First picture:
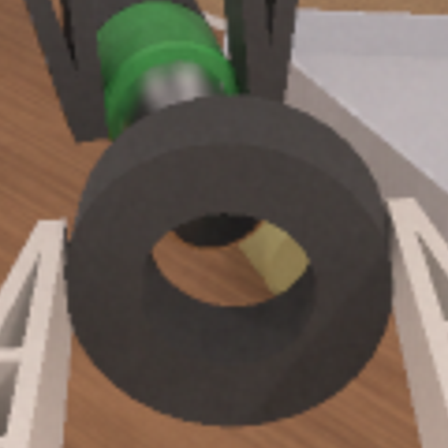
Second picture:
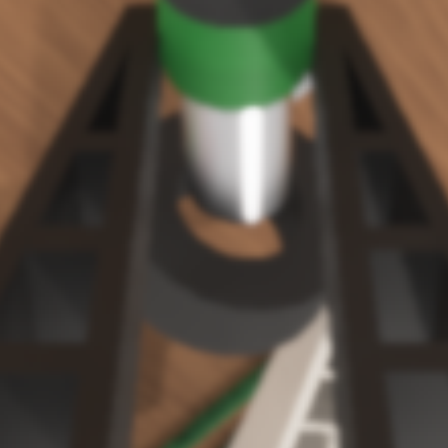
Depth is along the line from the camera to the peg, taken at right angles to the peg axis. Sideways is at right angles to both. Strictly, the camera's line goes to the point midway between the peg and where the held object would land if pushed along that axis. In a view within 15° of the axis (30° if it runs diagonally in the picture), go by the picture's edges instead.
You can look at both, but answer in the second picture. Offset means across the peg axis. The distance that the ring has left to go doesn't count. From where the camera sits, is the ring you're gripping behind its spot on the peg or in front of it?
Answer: Behind
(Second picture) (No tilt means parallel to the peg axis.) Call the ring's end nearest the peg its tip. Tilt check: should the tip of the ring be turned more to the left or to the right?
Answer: left
